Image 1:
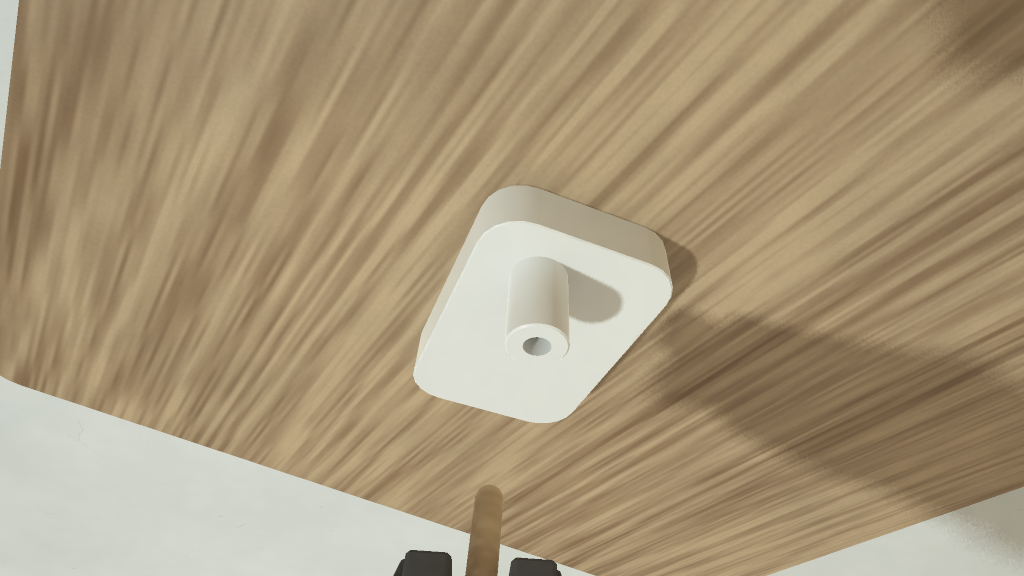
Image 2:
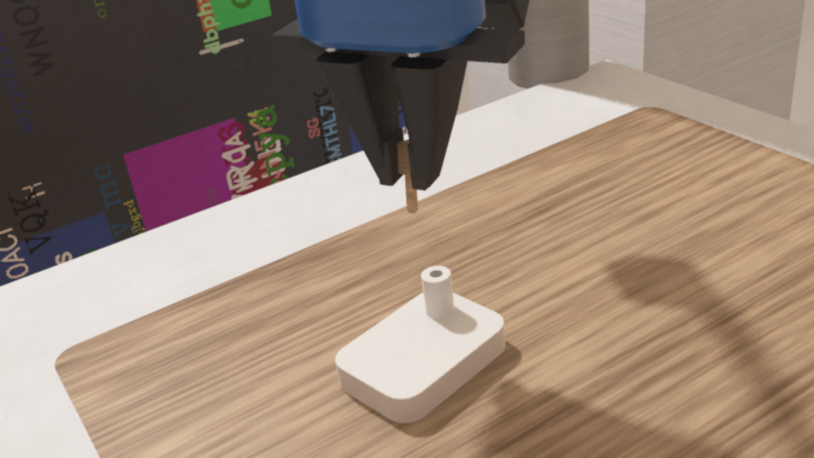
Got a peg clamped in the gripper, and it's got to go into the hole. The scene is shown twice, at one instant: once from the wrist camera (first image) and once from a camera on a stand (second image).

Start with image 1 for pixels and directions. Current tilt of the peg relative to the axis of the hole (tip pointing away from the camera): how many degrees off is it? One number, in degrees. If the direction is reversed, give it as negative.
9.3
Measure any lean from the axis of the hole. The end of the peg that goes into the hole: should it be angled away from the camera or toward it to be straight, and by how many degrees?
Toward the camera, 9.3°
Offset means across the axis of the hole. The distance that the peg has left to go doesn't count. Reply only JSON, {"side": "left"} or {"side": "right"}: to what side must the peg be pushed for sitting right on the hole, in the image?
{"side": "right"}
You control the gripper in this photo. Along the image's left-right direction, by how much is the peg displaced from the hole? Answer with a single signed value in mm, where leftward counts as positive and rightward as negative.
+7 mm
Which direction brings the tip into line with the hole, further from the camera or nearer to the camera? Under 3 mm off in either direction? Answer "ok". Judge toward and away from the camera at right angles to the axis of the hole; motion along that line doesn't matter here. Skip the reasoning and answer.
ok
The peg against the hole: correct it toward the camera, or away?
toward the camera
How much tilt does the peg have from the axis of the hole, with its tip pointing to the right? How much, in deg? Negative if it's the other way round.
0.9
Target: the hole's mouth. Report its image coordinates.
(537, 346)
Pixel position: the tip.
(490, 487)
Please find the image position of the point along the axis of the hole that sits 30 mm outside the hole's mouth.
(534, 484)
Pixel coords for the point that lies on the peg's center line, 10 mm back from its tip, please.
(484, 541)
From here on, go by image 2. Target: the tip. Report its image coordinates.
(412, 213)
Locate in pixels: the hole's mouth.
(436, 273)
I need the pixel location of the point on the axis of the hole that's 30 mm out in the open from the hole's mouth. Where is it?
(429, 214)
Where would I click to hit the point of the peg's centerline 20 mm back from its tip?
(410, 168)
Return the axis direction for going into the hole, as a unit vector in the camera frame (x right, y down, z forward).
[0.11, 0.85, 0.52]
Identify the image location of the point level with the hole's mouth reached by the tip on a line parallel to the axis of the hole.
(419, 272)
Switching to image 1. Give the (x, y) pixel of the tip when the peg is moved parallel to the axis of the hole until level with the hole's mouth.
(500, 348)
